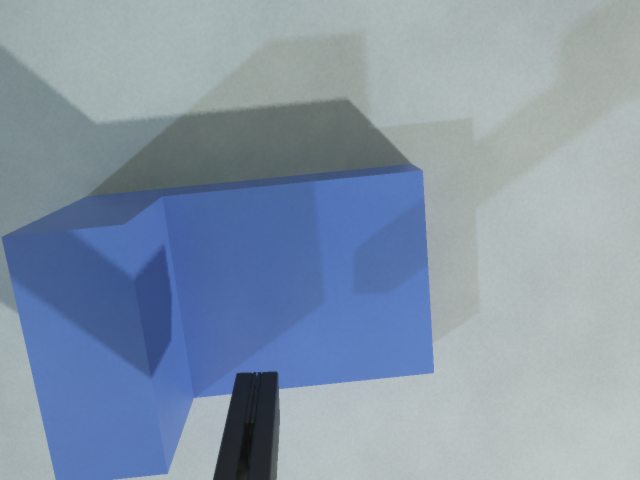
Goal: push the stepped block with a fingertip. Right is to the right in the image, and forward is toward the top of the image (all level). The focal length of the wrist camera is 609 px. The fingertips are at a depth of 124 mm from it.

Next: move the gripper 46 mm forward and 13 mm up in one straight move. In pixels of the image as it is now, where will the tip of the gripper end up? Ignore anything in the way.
(248, 177)

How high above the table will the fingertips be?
51 mm

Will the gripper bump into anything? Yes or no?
No
